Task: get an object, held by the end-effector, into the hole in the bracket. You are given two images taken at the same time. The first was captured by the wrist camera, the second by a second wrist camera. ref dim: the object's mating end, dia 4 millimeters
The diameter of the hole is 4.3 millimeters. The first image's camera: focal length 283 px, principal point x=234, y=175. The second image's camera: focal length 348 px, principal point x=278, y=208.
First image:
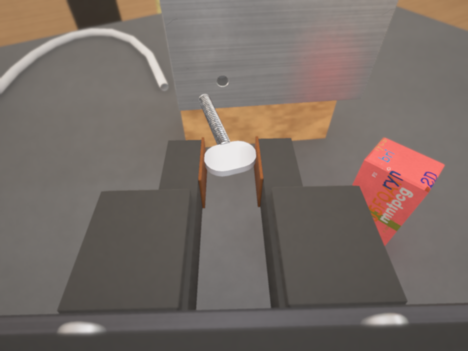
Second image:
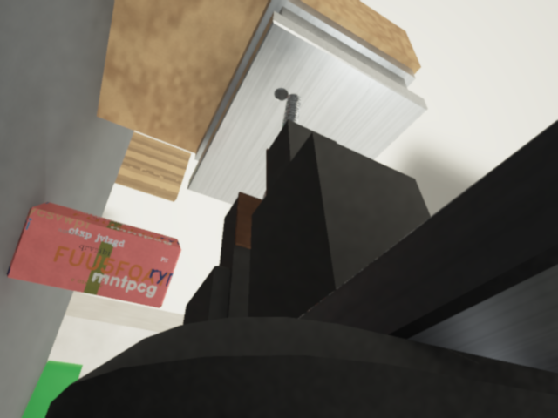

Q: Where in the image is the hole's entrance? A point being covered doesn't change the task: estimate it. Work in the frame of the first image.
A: x=222, y=81
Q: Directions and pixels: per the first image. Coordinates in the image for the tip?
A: x=204, y=98
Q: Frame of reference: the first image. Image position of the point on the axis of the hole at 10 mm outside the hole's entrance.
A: x=224, y=96
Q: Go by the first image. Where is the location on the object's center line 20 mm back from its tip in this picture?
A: x=220, y=135
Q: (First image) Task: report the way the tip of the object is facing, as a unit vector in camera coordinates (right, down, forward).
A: [-0.31, -0.72, 0.62]
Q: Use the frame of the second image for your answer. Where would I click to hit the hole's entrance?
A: x=280, y=94
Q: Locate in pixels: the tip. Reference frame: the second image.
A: x=294, y=98
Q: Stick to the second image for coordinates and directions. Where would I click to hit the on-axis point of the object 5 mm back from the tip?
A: x=291, y=112
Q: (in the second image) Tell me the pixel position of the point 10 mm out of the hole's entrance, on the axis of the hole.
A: x=280, y=114
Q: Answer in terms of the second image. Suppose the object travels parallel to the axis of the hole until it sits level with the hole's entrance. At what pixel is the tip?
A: x=293, y=75
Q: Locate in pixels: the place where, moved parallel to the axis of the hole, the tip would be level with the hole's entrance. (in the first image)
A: x=203, y=81
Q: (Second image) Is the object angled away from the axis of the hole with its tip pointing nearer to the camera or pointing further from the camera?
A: nearer
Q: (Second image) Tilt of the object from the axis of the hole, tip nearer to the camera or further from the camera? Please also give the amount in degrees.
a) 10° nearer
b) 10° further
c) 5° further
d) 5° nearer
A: a
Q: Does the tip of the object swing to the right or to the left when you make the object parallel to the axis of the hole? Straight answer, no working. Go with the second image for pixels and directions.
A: left
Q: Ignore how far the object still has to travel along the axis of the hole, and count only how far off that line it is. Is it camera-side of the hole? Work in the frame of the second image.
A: Yes.
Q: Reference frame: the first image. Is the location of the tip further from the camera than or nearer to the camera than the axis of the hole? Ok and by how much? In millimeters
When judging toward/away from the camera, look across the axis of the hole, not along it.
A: 1 mm nearer
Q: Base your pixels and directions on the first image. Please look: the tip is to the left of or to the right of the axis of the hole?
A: left
